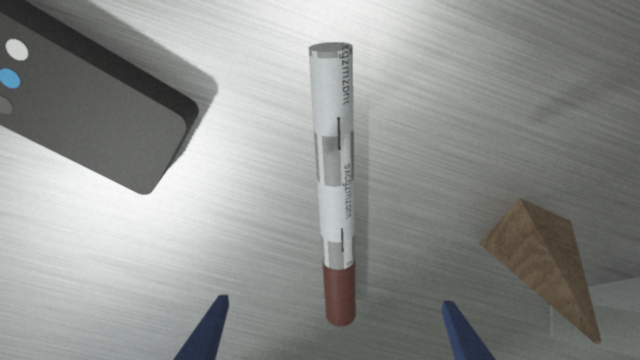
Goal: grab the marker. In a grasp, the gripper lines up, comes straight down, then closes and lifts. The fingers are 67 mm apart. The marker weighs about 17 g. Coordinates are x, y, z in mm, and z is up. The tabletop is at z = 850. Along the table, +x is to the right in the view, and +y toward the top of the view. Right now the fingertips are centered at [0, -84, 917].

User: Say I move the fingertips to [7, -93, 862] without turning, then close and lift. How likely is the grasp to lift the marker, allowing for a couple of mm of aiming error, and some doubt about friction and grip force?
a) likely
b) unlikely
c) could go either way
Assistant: c

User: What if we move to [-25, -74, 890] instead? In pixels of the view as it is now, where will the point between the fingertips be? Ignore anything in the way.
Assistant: [265, 223]

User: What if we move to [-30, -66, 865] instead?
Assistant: [259, 169]

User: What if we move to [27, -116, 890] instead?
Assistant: [398, 306]

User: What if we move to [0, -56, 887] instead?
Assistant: [335, 176]
